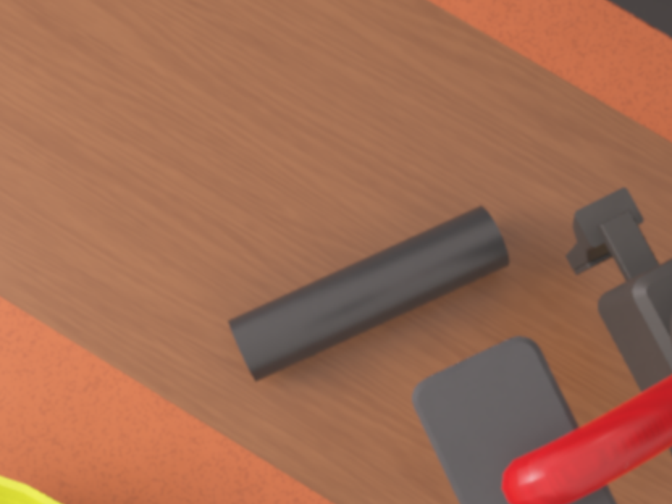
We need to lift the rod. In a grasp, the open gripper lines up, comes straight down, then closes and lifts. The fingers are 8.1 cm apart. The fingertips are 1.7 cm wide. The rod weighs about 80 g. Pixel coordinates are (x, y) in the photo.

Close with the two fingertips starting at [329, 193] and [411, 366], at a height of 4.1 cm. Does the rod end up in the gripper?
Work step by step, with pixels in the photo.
Way in: clear.
Between the pads: nothing. They close 1.0 cm short of it.
Answer: No
